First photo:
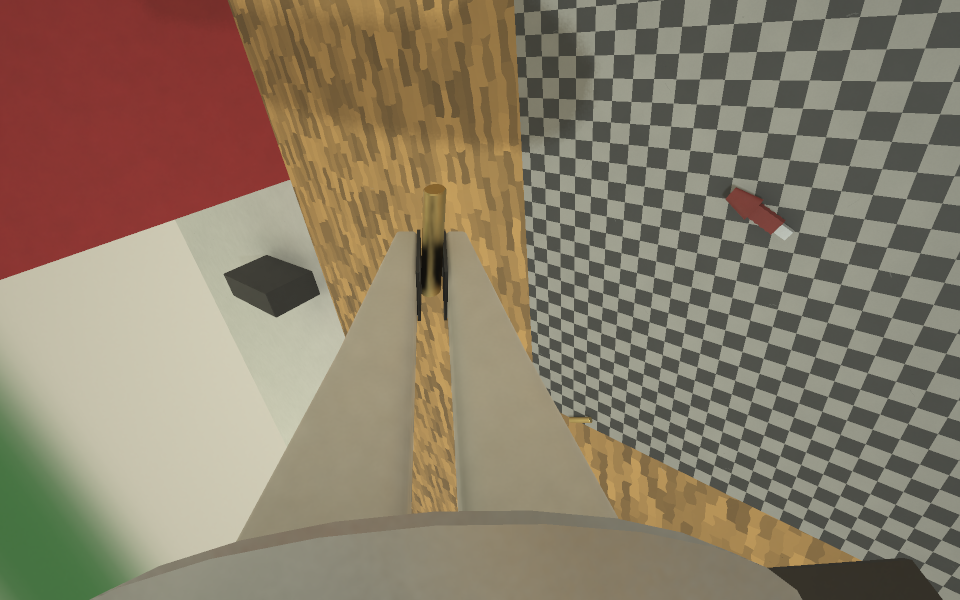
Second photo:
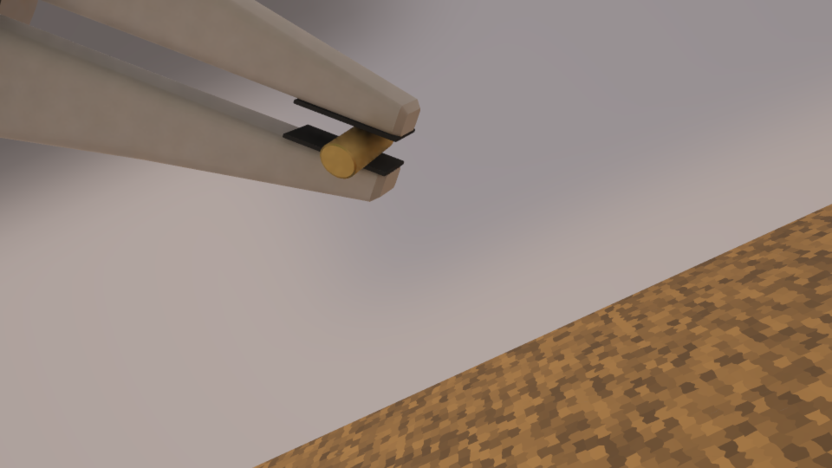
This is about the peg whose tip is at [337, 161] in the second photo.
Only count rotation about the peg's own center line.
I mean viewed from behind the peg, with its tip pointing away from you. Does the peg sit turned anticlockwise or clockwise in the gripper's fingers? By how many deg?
20.7° anticlockwise

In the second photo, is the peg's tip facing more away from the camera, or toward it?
toward

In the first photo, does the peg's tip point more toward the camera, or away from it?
toward

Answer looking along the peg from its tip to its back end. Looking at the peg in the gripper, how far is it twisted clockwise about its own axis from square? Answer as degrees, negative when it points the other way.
20.7
